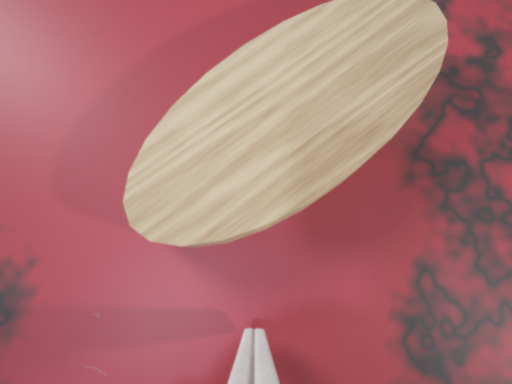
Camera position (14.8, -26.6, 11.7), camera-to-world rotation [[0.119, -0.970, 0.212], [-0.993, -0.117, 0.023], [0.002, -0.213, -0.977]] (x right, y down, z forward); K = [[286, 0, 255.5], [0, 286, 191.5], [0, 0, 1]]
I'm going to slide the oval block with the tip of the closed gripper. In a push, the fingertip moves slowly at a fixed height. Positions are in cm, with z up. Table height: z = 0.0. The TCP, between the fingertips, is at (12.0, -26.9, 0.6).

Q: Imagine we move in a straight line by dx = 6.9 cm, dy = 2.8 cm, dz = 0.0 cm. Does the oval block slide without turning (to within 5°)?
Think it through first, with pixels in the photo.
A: The push goes from (254, 334) to (206, 146).
In the photo, it goes mostly up.
The center of mass is at (293, 116). Projected to the push's height, it's at (292, 120).
The push's line passes left of the center of mass.
Pushing up, left of the center of mass, turns it clockwise.
Answer: No
